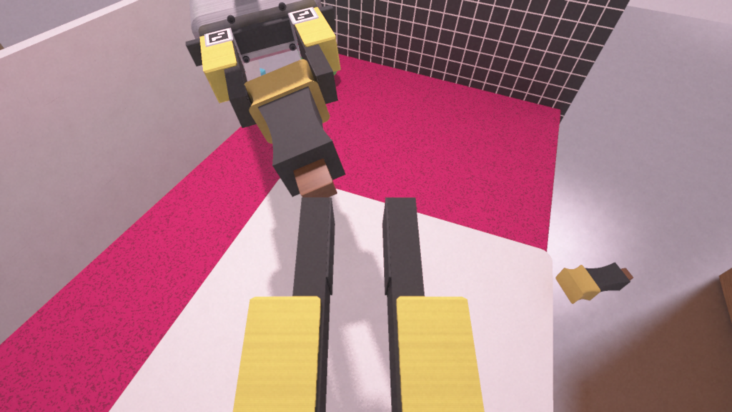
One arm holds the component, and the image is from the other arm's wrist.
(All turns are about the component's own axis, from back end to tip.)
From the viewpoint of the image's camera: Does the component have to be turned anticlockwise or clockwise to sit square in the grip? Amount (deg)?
7.6° clockwise
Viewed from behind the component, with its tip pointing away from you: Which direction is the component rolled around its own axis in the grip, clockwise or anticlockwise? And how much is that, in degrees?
7.6° clockwise
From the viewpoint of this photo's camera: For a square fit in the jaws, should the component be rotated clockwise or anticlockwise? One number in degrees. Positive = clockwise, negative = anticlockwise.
7.6
